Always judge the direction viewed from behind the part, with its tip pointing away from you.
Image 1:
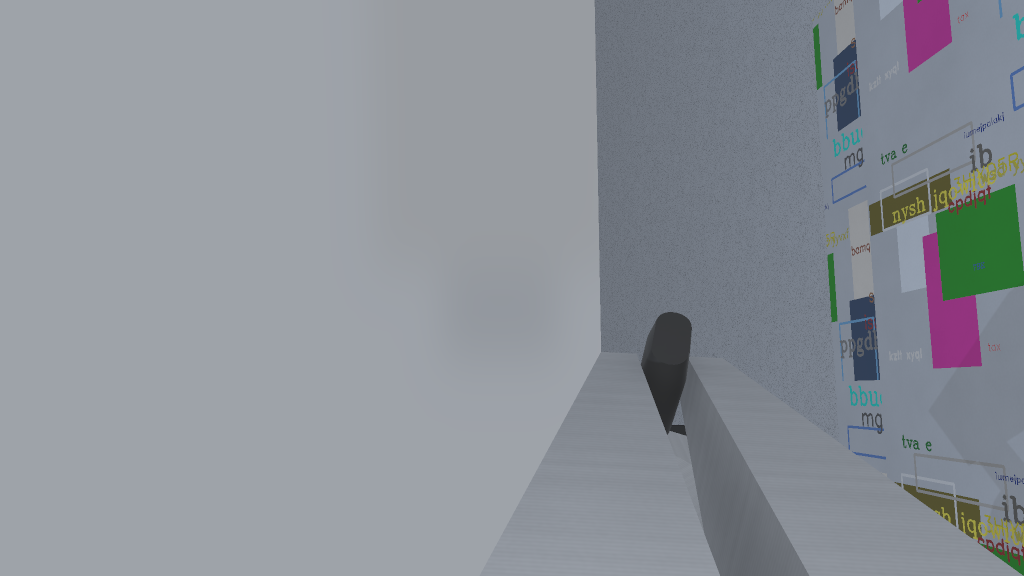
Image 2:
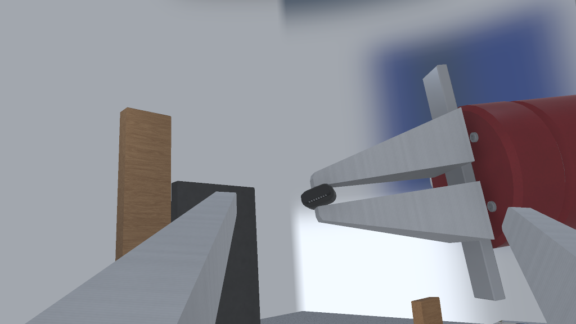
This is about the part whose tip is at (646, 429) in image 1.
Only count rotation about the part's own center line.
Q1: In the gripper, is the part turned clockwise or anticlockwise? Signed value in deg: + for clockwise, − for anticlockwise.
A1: 12.5
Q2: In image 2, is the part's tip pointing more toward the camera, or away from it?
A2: toward
